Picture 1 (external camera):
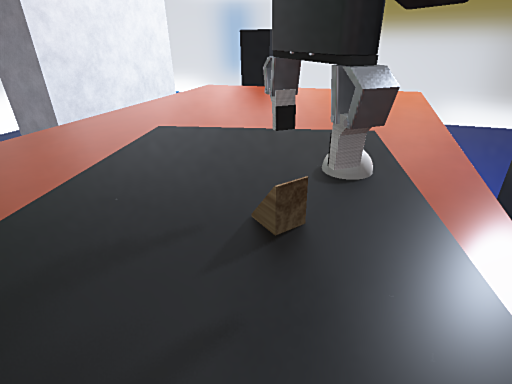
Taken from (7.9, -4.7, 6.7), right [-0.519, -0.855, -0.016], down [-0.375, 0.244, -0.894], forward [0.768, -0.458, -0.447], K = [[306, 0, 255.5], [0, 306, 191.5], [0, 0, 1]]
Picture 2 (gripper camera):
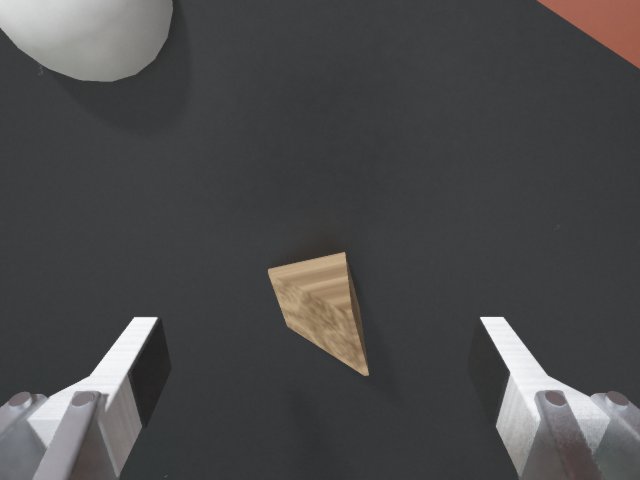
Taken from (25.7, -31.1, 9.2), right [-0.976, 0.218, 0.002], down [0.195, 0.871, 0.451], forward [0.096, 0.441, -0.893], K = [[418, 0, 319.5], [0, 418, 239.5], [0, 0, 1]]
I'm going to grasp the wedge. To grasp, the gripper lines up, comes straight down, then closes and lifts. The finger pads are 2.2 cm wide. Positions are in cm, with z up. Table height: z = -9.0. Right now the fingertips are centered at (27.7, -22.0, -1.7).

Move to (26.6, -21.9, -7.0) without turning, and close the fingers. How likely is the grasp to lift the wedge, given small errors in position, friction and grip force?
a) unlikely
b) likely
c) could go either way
c
